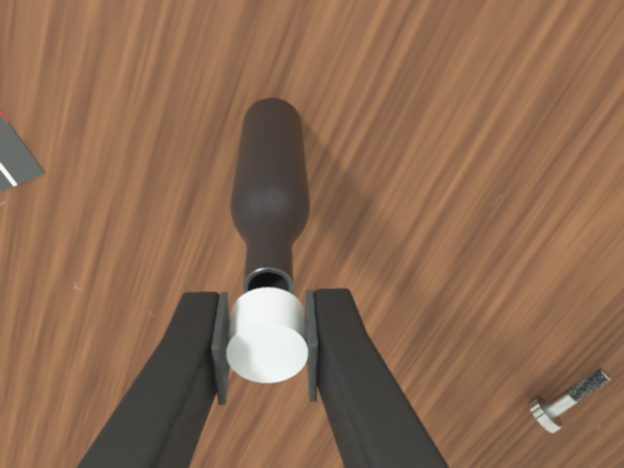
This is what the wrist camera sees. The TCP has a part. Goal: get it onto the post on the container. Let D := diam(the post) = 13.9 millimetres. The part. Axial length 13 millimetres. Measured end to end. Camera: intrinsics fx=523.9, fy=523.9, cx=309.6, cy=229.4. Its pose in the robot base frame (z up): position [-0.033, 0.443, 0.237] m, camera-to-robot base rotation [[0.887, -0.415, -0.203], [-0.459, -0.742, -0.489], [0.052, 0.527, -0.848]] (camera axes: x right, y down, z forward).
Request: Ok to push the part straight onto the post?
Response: Yes. It's lined up and straight, so slide it straight on.

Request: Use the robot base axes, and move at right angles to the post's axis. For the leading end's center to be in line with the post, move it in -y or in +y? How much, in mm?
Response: +y, 0.1 mm

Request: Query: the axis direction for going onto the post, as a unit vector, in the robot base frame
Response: [0.00, 0.00, -1.00]

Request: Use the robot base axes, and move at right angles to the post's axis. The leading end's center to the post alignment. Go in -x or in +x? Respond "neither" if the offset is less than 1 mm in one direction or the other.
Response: neither

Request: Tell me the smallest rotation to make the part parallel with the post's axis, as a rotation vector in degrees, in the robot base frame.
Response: [0, 0, 0]

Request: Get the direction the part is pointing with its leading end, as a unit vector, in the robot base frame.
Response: [0.00, -0.01, -1.00]

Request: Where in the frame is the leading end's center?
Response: (268, 316)

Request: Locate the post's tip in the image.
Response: (268, 288)

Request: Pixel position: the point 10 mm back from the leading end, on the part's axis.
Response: (267, 344)

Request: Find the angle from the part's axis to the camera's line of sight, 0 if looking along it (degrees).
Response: 40.8 degrees

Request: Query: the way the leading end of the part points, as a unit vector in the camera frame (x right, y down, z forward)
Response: [-0.05, -0.52, 0.85]

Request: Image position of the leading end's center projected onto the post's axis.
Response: (267, 316)

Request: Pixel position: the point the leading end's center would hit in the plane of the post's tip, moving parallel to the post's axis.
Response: (268, 289)
